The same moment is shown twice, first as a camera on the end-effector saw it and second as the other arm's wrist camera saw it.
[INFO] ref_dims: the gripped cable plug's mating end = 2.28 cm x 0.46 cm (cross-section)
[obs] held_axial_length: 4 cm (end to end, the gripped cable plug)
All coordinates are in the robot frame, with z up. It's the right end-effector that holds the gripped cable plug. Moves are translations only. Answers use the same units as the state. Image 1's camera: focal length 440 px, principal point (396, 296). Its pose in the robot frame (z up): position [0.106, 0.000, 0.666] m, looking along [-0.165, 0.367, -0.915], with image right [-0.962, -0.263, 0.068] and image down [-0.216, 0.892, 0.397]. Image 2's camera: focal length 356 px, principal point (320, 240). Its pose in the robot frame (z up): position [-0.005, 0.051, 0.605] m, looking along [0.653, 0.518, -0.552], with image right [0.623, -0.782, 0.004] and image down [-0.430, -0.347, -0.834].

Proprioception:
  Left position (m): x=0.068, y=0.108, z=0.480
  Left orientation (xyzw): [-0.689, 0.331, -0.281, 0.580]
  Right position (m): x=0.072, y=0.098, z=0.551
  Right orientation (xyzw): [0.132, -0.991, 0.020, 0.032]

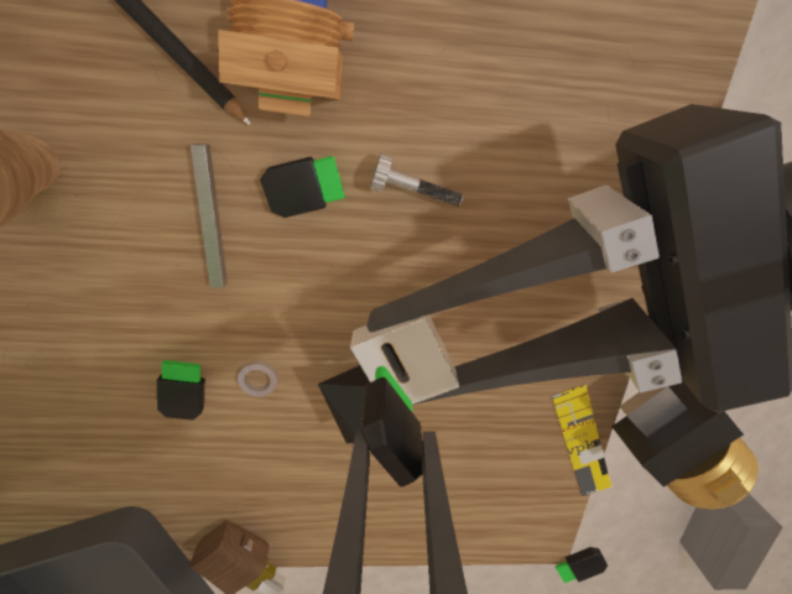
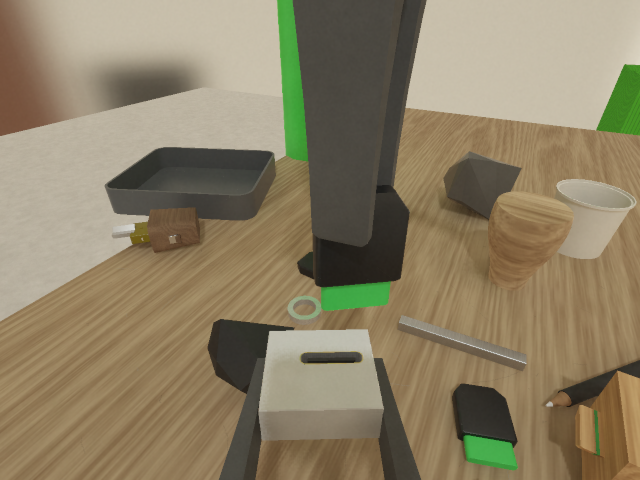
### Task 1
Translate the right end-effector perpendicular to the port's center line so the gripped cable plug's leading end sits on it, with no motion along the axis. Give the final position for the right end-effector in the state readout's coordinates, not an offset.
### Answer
x=0.070, y=0.105, z=0.551

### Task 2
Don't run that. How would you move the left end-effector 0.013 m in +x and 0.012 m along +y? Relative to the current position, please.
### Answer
x=0.013, y=0.012, z=0.000
